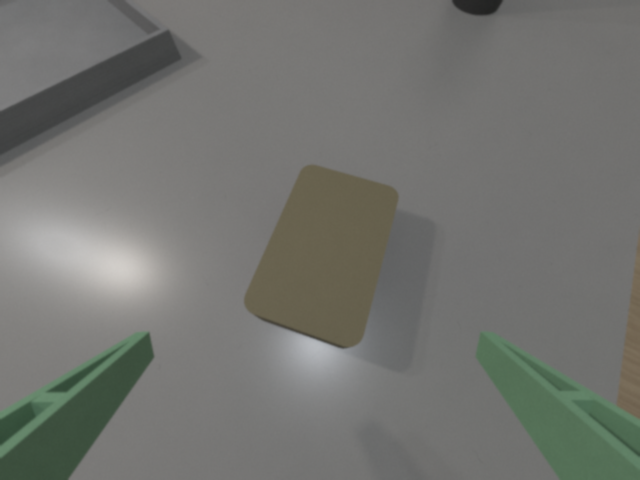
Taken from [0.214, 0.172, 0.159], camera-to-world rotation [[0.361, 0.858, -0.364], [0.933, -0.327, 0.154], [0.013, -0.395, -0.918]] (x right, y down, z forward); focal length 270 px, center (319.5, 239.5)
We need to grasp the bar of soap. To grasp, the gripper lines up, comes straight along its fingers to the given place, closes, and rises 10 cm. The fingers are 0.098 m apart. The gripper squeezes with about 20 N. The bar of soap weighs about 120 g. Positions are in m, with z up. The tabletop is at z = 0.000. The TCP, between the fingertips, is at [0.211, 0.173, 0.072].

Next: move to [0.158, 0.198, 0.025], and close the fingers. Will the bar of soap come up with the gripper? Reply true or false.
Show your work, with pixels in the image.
Open fingertips: [234, 232] and [413, 233]
Their height above the table: 0.025 m
Way in: clear.
The fingers overlap it by 0.007 m from their tips.
Width at the pads: 0.066 m
Once gripped, the pads press on it about 25° from head-on.
Weight: about 120 g
Center of mass: [327, 252]
The pads can hold that.
Answer: true

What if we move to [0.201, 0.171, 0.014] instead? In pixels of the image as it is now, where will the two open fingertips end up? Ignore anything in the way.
[208, 331] and [401, 331]
